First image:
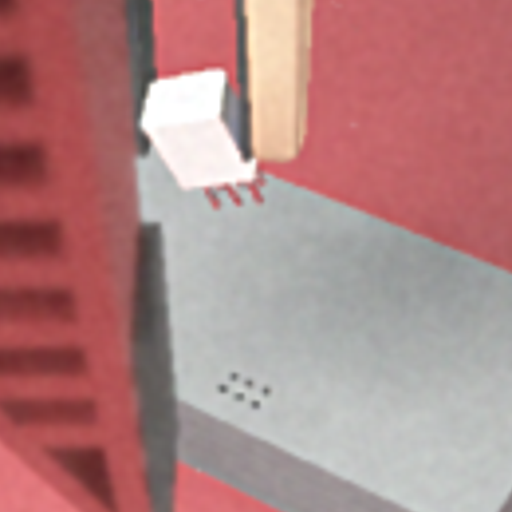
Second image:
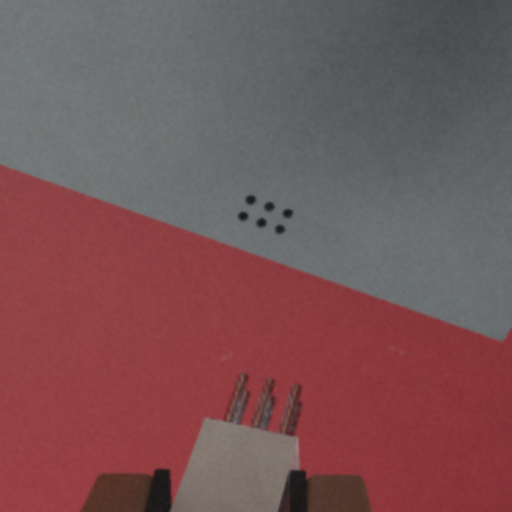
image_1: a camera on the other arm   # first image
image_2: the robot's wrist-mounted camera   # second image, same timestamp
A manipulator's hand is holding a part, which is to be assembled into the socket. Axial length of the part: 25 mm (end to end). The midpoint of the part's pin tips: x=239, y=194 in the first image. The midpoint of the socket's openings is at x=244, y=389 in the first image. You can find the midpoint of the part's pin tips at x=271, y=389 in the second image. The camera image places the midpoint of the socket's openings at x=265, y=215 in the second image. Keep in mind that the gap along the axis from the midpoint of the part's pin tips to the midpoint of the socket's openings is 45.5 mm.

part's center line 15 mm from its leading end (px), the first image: x=205, y=136
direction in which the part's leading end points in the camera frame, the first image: [0.32, 0.46, 0.83]
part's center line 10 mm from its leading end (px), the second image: x=249, y=458
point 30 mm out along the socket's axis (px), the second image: x=268, y=321
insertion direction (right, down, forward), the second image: [0.00, -0.40, 0.92]
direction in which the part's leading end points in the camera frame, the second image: [0.28, -0.59, 0.76]
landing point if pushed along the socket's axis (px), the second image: x=265, y=209
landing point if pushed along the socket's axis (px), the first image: x=246, y=384
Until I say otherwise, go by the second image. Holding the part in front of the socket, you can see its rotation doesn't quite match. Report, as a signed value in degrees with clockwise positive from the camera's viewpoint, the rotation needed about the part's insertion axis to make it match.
+24.2 degrees
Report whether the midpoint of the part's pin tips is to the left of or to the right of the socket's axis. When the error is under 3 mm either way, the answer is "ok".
ok
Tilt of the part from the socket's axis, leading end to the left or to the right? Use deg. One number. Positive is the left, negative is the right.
-16.5
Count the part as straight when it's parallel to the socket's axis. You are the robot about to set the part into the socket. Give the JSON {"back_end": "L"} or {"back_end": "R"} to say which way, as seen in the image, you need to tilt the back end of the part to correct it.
{"back_end": "R"}
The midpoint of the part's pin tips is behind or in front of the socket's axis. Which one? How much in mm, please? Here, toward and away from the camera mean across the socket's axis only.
1.1 mm in front
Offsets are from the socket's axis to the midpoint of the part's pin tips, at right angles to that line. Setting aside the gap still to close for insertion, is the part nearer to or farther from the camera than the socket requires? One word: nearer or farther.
nearer
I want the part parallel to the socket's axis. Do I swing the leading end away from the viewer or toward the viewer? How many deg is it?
13.6 degrees away
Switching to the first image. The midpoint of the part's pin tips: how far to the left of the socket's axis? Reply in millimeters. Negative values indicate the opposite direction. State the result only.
-0.2
